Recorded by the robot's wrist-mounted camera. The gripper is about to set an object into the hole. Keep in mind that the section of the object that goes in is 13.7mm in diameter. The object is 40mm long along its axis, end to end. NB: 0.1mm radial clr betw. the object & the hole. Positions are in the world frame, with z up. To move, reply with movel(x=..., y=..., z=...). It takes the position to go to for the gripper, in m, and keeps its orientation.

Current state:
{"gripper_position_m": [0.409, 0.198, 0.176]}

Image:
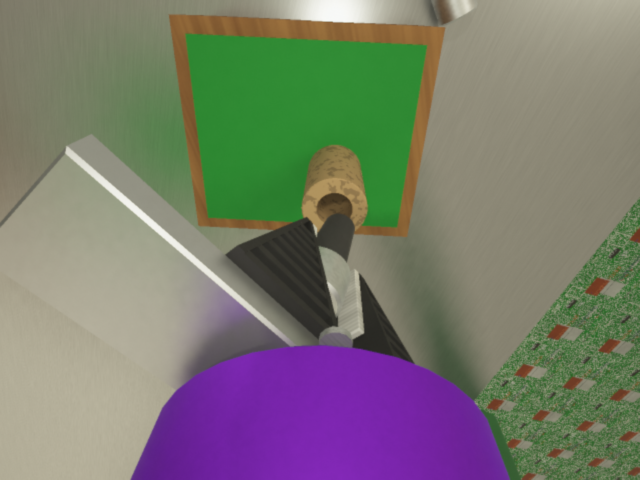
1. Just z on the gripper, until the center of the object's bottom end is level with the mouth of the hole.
movel(x=0.409, y=0.198, z=0.166)

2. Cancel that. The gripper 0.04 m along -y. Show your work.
Now at [0.409, 0.198, 0.176]
Move by [0.000, -0.040, 0.000]
x: 0.409 + 0.000 = 0.409
y: 0.198 - 0.040 = 0.158
z: 0.176 + 0.000 = 0.176
Final answer: movel(x=0.409, y=0.158, z=0.176)
